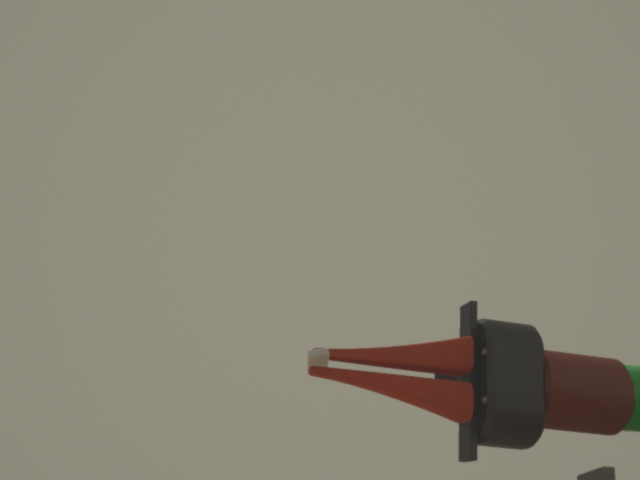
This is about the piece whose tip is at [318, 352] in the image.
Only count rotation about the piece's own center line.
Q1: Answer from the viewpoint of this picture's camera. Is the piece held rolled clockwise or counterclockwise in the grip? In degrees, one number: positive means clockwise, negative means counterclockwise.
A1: -11
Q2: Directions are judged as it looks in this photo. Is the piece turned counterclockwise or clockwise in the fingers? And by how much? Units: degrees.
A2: 11° counterclockwise
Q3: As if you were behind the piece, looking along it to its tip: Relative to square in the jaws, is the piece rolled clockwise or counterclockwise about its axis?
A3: clockwise
